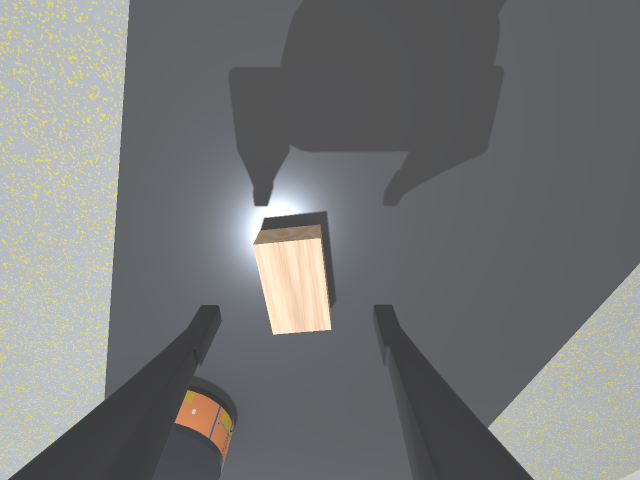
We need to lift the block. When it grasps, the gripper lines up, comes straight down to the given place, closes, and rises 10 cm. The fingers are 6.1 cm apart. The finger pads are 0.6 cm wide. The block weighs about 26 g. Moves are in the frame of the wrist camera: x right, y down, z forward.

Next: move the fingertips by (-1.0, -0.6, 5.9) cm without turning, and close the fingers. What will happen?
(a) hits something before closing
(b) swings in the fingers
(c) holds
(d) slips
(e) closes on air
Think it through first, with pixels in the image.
Open fingertips: (237, 279) and (338, 279)
Their height above the table: 0.9 cm
Way in: clear.
The fingers overlap it by 1.0 cm from their tips.
Width at the pads: 3.6 cm
Once gripped, the pads press on it about 5° from head-on.
Weight: about 26 g
Center of mass: (296, 280), 0.1 cm horizontally from the middle of where it's gripped
The pads can hold that.
Answer: c

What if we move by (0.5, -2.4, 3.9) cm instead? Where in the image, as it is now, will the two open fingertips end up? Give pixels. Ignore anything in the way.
(254, 249) and (369, 249)

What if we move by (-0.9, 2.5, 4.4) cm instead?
(232, 337) and (342, 337)

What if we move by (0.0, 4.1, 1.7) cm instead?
(233, 394) and (366, 393)

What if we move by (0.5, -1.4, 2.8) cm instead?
(250, 271) and (373, 270)
